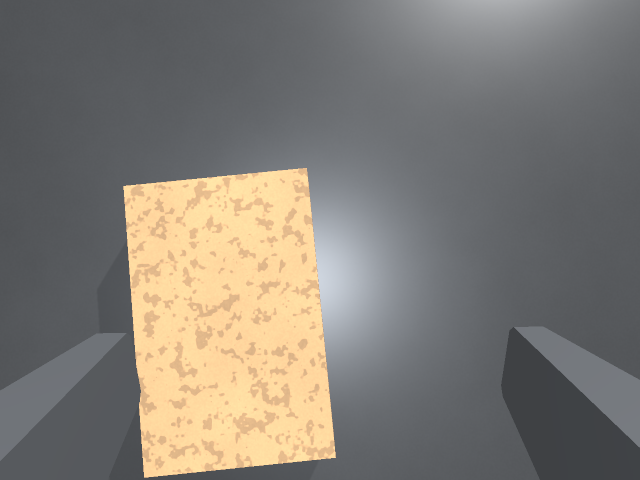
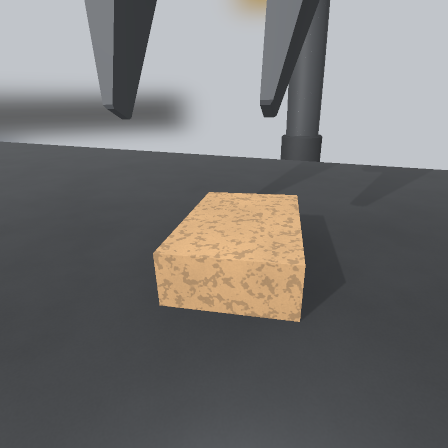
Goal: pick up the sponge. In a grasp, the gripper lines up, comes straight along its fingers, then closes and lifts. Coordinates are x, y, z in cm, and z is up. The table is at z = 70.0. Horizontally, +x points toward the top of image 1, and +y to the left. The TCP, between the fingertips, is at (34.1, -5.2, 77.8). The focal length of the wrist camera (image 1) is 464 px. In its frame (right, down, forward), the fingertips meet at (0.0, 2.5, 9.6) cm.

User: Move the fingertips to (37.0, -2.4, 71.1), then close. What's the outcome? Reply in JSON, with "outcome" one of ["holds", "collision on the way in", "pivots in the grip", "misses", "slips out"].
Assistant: {"outcome": "holds"}
